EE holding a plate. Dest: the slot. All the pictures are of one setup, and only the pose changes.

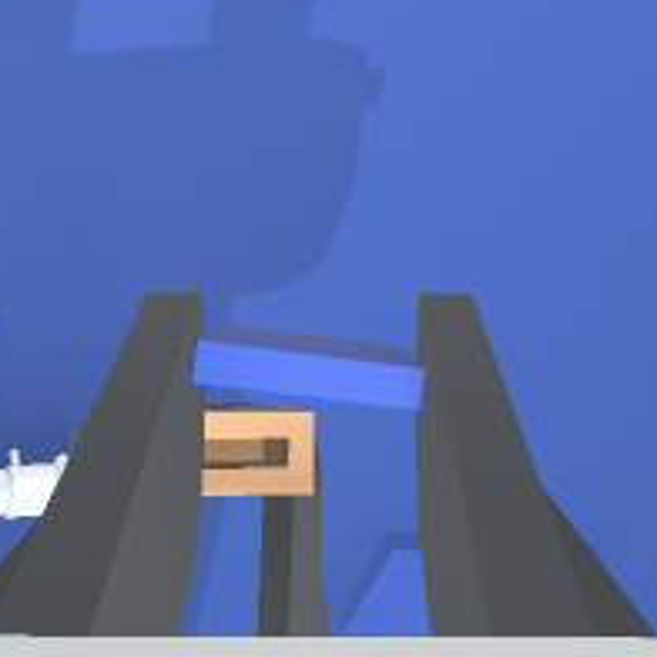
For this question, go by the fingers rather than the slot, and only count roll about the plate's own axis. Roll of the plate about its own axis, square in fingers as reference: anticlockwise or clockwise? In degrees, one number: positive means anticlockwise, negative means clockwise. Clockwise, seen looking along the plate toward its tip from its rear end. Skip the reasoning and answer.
-7
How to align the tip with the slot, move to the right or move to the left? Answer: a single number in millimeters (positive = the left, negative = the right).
0.7
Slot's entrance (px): (219, 453)

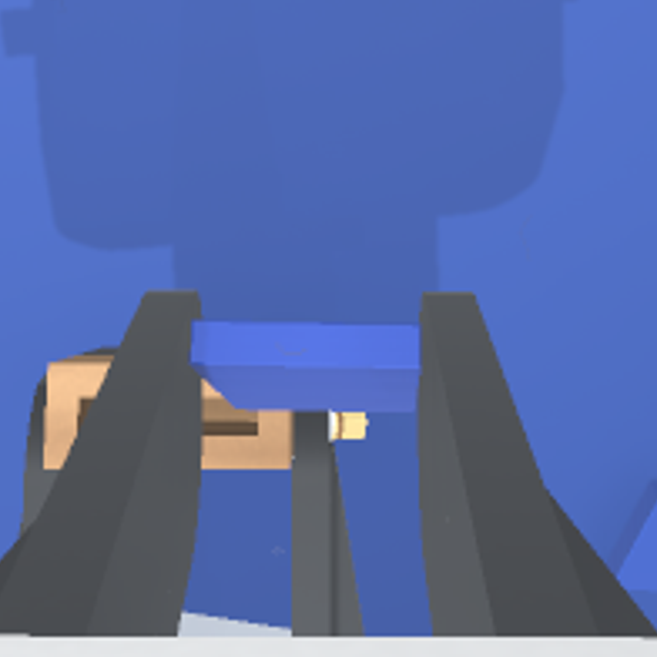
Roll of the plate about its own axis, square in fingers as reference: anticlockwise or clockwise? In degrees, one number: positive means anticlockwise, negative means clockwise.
-1
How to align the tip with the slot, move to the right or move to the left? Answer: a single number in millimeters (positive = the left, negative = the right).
17.5
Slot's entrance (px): (168, 416)

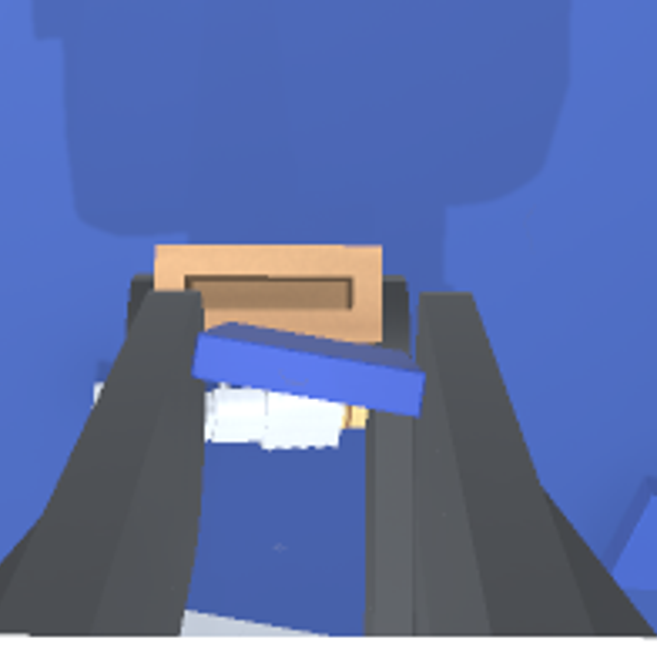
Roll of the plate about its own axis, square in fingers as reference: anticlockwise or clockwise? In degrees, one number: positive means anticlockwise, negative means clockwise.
-9
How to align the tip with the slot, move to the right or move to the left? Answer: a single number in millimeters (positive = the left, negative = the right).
5.2
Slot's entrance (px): (268, 293)
